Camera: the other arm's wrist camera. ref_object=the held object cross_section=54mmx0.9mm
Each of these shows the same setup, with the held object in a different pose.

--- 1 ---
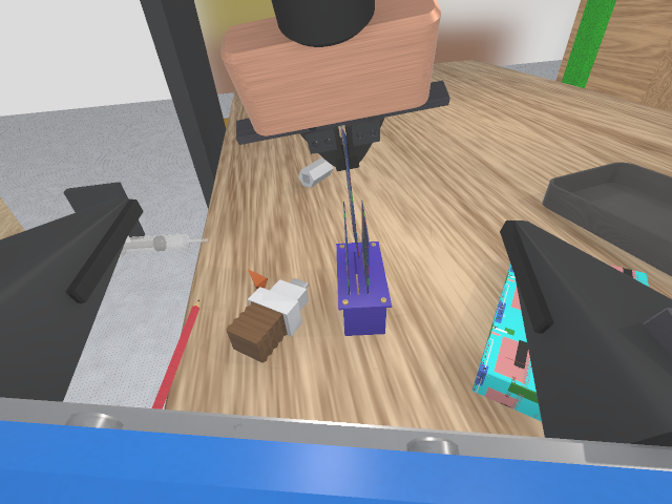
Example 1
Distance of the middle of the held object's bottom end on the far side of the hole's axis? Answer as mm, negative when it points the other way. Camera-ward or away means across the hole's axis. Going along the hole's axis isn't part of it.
2.8

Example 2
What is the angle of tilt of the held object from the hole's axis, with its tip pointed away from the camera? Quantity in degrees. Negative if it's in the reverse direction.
-10

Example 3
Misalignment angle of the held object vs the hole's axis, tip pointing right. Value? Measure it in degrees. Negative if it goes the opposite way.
5

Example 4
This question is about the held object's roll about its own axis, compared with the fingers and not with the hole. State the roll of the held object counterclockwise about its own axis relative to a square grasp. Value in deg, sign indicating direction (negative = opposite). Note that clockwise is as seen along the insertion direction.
1

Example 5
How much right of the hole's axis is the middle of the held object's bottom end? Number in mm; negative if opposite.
0.1

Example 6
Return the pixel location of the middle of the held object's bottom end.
[355, 242]

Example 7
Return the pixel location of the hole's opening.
[356, 271]

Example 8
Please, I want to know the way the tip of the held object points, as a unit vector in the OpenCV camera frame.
[0.13, 0.88, 0.45]

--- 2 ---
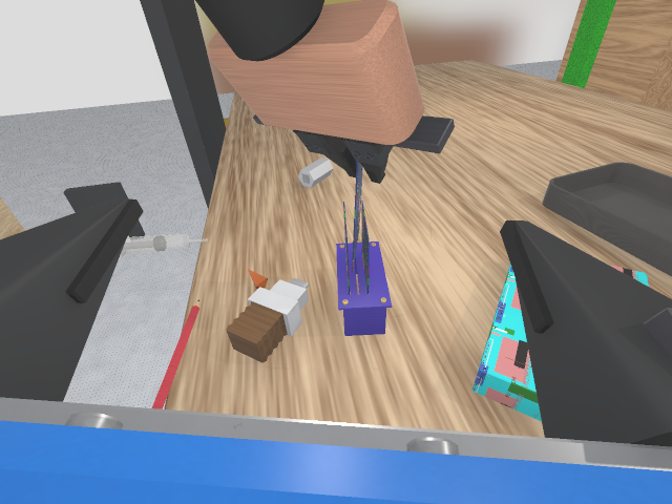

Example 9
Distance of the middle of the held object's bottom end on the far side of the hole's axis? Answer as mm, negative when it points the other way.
-8.7

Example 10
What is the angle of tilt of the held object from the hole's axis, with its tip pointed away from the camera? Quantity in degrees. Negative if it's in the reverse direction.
0

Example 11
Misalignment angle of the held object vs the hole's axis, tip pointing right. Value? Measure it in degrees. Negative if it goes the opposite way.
-4

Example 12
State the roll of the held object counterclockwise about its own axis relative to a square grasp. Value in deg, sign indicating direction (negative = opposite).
32

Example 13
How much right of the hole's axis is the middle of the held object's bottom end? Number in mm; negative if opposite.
0.0

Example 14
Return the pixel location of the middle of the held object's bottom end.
[355, 249]

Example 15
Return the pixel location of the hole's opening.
[356, 271]

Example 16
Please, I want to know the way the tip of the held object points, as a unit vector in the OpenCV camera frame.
[-0.01, 0.79, 0.61]

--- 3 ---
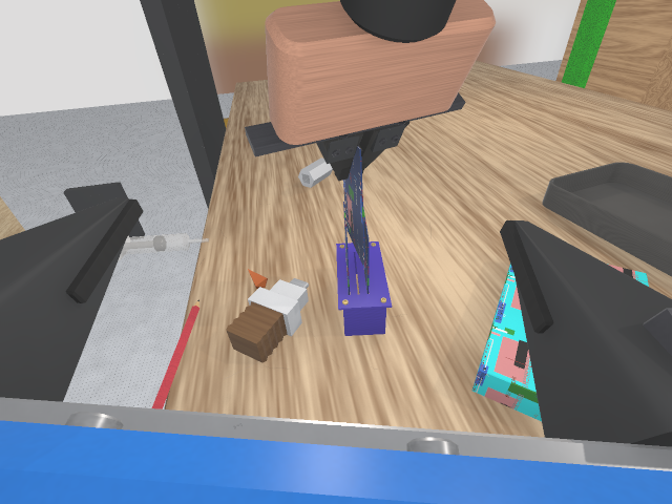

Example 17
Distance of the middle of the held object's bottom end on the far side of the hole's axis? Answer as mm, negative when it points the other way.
-7.0

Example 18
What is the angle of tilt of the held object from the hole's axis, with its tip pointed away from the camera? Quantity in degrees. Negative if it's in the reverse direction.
-1

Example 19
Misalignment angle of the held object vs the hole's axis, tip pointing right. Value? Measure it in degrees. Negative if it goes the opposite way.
2

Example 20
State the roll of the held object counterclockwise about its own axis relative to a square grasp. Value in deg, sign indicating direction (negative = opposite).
-12

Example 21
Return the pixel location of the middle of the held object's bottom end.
[355, 248]

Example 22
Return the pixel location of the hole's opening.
[356, 271]

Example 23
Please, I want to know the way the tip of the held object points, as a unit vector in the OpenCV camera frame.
[0.08, 0.80, 0.59]

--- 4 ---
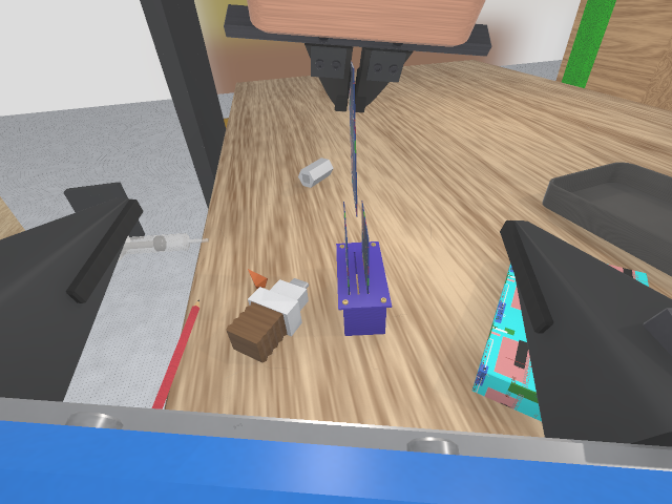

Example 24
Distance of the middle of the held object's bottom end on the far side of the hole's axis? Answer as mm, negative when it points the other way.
0.2

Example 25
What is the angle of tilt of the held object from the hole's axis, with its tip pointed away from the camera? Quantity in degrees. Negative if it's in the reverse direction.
0

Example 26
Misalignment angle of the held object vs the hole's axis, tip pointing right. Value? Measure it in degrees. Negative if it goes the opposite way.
0

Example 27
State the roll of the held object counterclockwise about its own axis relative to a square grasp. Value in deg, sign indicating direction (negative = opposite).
0

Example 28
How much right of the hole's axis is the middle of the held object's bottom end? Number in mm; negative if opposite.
-0.1

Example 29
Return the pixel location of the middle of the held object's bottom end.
[354, 197]

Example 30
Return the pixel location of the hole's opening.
[356, 271]

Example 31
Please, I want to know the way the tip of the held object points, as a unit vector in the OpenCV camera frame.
[0.06, 0.80, 0.60]

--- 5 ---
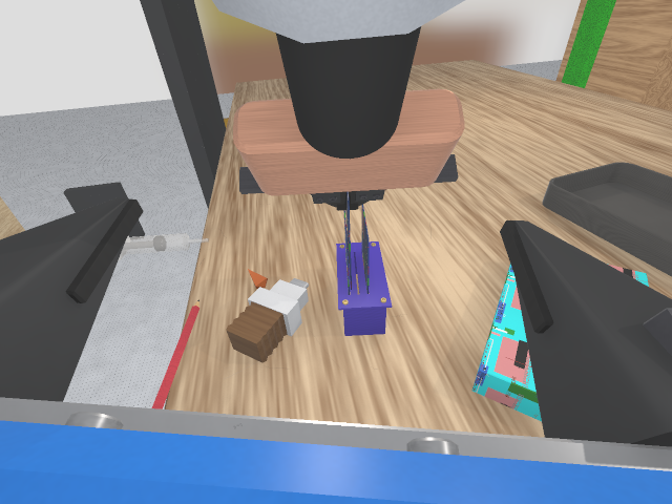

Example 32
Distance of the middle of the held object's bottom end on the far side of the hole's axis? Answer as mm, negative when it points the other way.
4.9

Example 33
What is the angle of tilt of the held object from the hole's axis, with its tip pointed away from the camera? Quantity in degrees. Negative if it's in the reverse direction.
8

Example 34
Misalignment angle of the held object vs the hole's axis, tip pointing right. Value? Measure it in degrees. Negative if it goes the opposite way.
0

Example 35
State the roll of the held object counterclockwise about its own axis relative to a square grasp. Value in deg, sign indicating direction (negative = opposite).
0

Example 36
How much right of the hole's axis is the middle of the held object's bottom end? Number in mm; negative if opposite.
-5.6

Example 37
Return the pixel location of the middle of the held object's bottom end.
[349, 264]

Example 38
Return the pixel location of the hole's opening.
[356, 271]

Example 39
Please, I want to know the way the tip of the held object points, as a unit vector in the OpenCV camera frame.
[0.05, 0.70, 0.71]

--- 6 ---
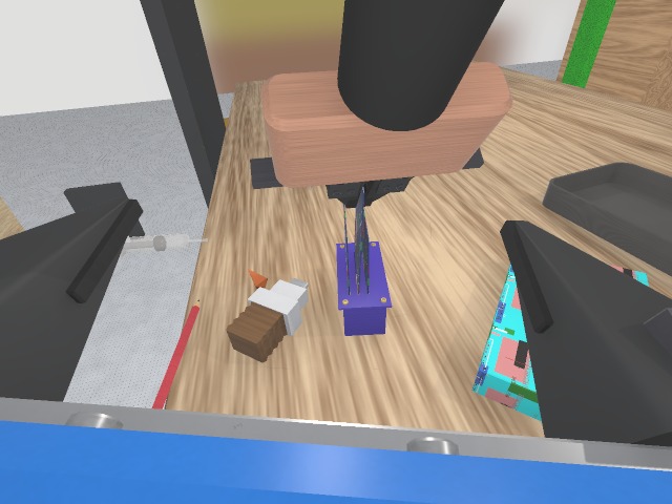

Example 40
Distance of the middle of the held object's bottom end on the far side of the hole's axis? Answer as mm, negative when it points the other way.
-10.1

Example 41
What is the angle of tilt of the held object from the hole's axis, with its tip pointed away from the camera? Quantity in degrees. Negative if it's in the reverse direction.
5

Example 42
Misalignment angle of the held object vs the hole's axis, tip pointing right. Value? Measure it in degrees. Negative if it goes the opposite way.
-3

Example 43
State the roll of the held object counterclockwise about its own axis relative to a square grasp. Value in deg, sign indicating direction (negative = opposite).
-9

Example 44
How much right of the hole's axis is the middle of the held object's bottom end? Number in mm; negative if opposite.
0.3

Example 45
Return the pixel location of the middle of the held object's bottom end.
[356, 267]

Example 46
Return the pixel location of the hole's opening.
[356, 271]

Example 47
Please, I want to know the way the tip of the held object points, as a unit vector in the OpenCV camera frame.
[0.01, 0.74, 0.67]

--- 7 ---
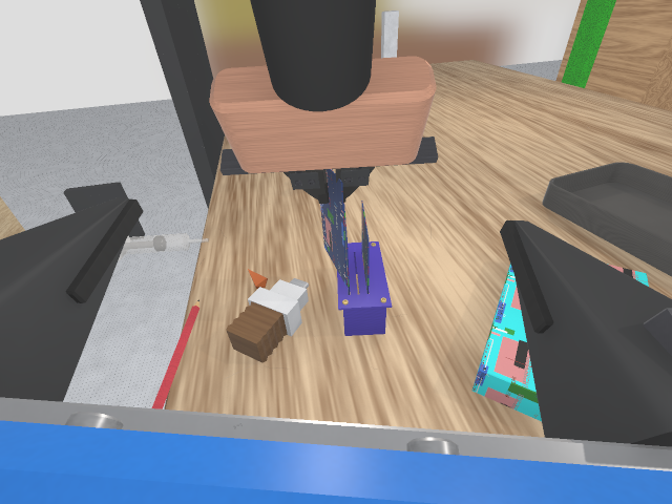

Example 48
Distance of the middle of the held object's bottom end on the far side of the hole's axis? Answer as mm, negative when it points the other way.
-1.0

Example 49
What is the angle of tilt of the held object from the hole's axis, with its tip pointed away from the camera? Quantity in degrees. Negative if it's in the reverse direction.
0

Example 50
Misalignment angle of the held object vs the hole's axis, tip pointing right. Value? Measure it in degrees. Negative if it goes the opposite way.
0

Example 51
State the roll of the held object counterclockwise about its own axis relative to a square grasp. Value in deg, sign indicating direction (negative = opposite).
18

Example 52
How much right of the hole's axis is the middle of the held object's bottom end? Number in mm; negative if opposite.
-17.3

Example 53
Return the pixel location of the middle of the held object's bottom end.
[335, 265]

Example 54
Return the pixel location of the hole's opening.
[356, 271]

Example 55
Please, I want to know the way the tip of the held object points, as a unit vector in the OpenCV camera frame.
[0.05, 0.80, 0.60]

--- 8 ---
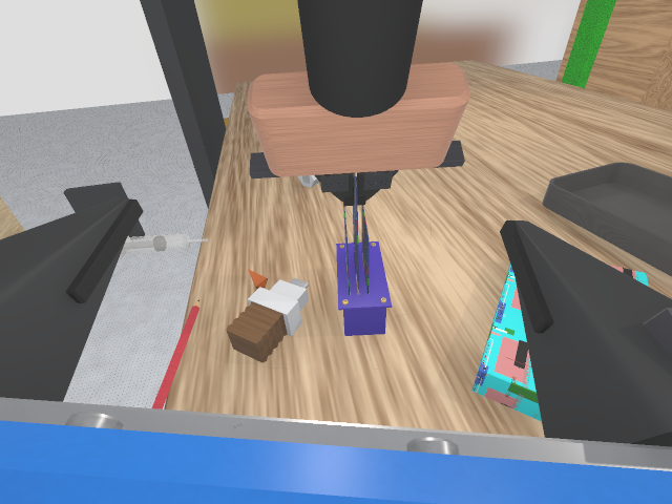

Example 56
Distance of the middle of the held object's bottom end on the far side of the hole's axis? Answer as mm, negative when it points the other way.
0.0

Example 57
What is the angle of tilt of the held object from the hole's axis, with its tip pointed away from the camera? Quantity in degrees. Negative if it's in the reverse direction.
0

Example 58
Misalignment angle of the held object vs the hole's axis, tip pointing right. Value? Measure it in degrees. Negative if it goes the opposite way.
0

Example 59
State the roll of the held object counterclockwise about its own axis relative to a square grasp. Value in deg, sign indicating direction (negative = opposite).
0

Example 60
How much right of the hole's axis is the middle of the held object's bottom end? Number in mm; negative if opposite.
0.0

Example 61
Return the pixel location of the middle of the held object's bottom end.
[356, 267]

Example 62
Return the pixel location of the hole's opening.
[356, 271]

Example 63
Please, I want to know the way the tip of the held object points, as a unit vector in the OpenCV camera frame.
[0.05, 0.80, 0.60]
